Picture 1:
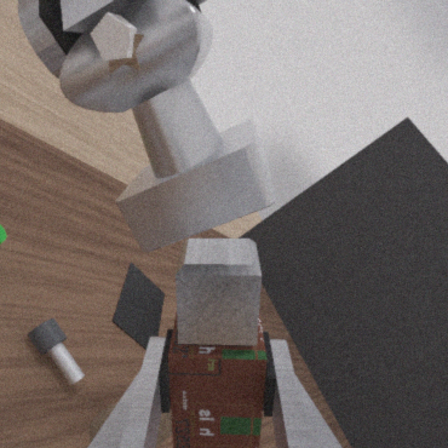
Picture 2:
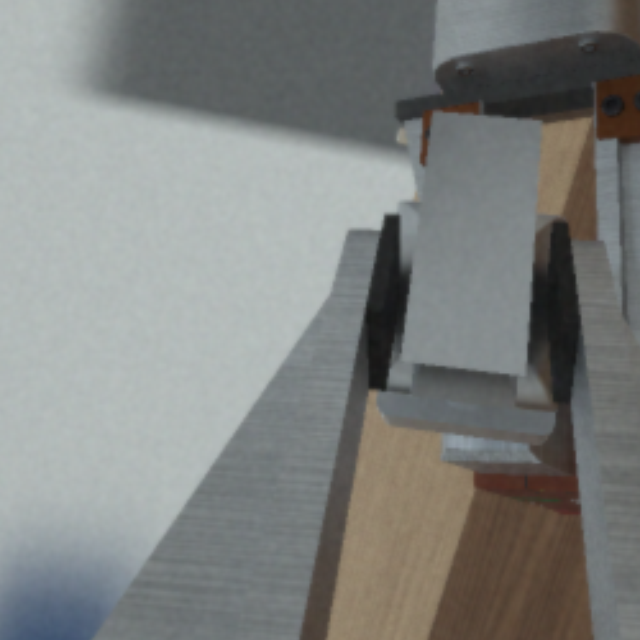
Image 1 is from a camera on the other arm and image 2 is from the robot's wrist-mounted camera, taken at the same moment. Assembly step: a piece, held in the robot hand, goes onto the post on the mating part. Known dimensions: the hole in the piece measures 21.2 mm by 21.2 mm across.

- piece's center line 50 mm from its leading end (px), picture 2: (474, 265)
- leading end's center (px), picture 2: (470, 352)
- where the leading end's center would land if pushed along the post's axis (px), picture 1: (210, 261)
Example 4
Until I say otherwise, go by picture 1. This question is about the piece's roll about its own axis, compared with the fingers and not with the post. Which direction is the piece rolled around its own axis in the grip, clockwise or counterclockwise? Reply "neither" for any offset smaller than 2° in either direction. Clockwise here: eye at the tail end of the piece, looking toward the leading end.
clockwise
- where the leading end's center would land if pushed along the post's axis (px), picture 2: (498, 368)
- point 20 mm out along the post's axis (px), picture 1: (219, 173)
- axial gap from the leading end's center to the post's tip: 13.9 mm
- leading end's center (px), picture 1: (210, 206)
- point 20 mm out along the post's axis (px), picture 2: (445, 382)
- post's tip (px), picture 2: (487, 403)
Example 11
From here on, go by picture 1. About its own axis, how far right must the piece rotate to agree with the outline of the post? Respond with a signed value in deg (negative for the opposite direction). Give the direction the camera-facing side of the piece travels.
+3
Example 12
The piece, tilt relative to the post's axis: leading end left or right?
right
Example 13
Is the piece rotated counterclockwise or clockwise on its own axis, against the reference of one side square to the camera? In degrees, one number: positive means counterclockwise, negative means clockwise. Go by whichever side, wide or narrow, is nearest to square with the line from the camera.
-12
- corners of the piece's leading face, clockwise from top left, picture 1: (164, 208), (269, 165), (276, 204), (140, 255)
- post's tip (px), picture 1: (218, 250)
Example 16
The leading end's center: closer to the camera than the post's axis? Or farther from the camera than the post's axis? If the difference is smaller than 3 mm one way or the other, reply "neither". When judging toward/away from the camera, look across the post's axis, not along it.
closer
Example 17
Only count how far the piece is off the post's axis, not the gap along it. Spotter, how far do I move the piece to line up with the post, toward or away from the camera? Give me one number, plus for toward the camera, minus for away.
-6.7 mm
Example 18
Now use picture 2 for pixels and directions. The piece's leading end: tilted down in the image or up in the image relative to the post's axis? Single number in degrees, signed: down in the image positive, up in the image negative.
+11
